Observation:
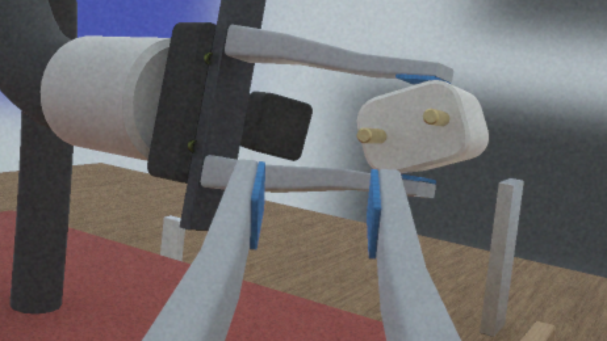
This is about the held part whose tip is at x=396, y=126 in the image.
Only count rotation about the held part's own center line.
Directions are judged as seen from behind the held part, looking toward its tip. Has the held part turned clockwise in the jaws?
yes
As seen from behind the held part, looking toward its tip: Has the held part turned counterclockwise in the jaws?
no
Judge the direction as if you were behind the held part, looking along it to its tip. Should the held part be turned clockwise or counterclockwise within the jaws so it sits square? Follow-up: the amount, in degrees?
counterclockwise, 24 degrees
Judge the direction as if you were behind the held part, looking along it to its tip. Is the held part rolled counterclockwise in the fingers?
no
